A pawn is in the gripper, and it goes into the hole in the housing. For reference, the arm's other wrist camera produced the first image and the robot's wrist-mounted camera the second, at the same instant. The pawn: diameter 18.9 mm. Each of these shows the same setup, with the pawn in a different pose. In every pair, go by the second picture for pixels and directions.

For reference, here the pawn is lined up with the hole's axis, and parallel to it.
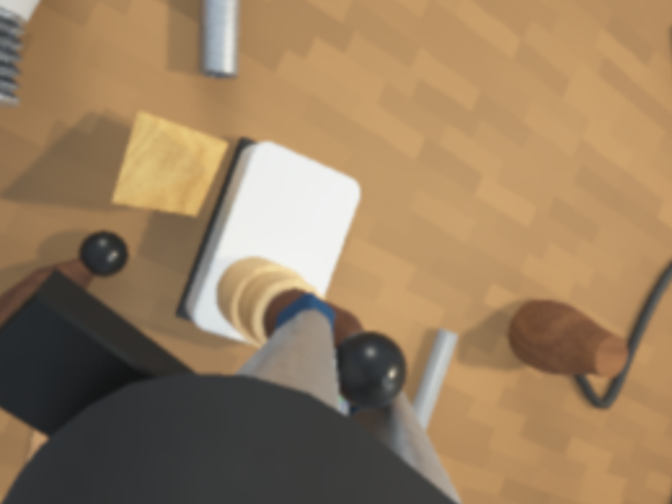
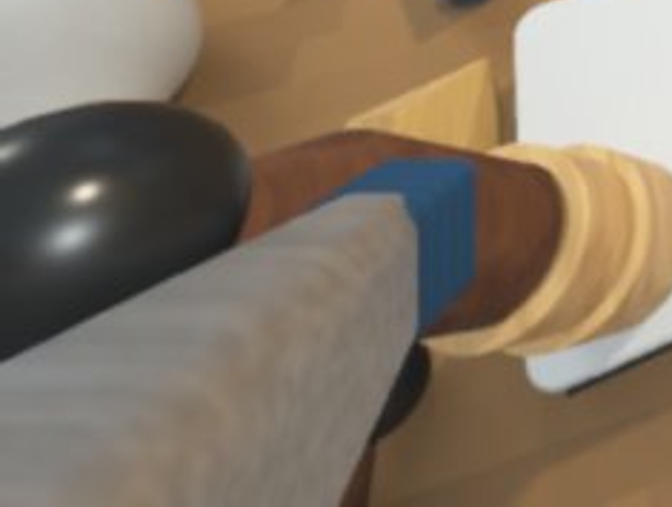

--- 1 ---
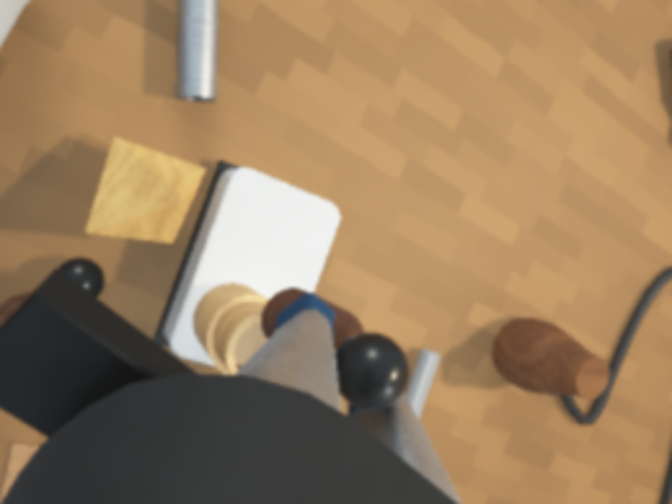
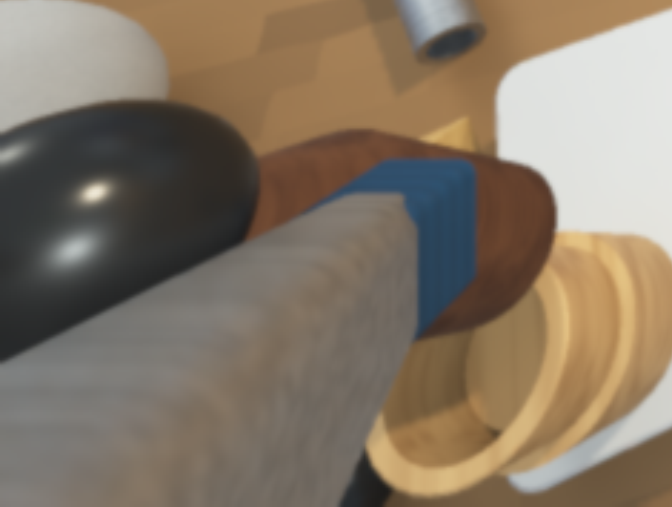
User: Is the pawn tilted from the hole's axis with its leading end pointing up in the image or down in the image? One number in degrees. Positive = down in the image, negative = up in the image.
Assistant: 0.0
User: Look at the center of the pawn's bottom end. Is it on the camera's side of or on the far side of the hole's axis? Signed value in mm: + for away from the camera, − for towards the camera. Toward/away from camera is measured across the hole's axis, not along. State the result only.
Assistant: 0
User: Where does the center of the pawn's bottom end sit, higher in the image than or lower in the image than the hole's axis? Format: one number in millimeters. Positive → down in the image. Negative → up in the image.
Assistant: -13
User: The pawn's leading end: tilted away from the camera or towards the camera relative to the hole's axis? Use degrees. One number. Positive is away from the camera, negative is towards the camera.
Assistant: 1.1
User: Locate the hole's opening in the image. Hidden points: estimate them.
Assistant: [467, 361]
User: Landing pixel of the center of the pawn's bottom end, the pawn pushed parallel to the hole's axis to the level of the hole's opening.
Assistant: [491, 241]
